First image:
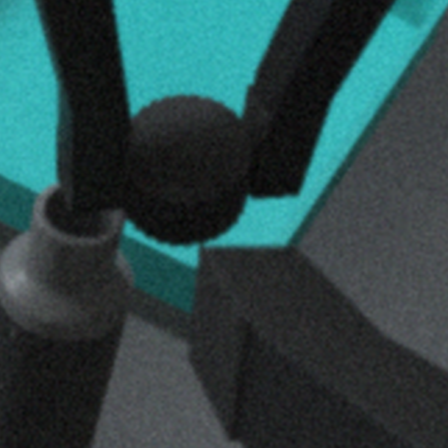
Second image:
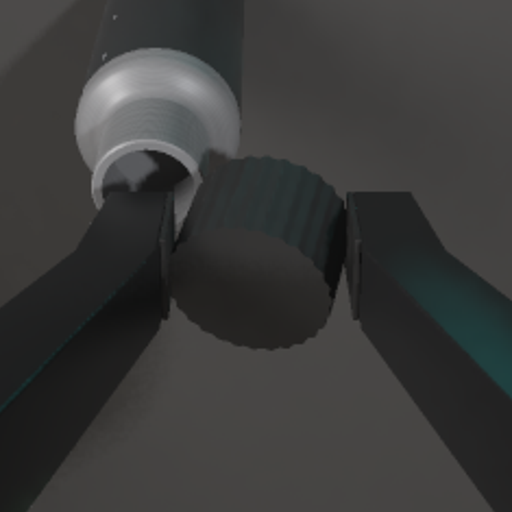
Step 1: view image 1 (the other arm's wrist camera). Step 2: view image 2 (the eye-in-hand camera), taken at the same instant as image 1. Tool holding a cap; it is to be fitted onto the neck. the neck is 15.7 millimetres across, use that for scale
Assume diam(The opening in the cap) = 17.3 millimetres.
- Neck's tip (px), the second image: (148, 191)
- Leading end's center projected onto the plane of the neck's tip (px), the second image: (271, 202)
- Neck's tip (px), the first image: (81, 211)
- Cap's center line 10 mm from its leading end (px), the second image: (254, 270)
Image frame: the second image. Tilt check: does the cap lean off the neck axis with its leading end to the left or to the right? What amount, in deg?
Right, 12.3°
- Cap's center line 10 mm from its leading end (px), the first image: (184, 160)
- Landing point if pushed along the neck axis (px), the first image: (178, 211)
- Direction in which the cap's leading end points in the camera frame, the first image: [0.17, 0.48, 0.86]
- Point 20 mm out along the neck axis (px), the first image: (100, 125)
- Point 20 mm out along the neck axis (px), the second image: (136, 274)
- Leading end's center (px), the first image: (183, 193)
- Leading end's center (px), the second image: (272, 219)
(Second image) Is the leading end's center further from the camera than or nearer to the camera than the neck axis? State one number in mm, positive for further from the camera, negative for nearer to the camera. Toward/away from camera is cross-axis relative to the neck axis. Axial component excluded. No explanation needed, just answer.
0.4
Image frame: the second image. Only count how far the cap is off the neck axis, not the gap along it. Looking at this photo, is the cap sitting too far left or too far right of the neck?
It's sitting too far right.
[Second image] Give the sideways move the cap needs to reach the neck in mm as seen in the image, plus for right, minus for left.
-16.8 mm
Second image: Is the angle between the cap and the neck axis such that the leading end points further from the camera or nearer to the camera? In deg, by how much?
Nearer, 11.3°
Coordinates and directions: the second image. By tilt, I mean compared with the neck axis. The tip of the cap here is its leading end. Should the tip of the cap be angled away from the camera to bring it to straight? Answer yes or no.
yes
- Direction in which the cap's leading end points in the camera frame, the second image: [0.23, -0.67, 0.71]
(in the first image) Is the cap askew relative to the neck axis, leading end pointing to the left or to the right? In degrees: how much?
Right, 7.6°
